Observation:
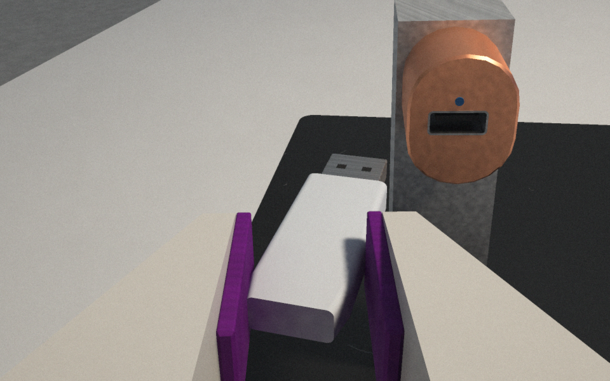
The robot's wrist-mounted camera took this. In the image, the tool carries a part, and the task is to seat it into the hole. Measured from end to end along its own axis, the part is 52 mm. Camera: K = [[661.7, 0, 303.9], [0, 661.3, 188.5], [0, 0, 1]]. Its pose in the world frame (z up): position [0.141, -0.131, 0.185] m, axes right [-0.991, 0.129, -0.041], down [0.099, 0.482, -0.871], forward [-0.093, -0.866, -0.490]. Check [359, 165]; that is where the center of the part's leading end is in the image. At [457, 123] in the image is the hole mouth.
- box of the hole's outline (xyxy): [429, 112, 486, 133]
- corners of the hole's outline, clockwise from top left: [430, 113], [486, 112], [484, 133], [429, 133]
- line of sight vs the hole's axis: 25.0°
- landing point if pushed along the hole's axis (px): [359, 137]
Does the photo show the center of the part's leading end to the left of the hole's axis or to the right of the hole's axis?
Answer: left
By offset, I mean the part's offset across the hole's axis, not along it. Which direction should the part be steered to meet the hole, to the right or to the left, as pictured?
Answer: It should be steered to the right.
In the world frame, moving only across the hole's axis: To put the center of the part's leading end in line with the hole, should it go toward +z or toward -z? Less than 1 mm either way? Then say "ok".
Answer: +z
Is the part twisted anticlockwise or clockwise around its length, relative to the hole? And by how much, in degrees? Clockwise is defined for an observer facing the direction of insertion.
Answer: 1.7° clockwise
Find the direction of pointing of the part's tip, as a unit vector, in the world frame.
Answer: [-0.39, -0.92, -0.01]
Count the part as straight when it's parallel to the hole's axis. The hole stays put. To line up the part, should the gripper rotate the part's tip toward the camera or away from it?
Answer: Rotate the tip 2.3° toward the camera.
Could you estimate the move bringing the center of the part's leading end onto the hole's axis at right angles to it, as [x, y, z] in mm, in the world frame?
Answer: [-21.7, 4.7, 3.5]
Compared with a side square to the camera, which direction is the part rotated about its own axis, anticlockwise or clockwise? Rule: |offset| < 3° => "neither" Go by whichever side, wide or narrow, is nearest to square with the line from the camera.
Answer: anticlockwise
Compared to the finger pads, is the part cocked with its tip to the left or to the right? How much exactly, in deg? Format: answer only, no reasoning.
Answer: 15.6° right
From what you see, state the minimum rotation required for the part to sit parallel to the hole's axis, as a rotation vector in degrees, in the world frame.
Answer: [-1, 0, 11]
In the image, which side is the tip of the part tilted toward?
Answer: Right
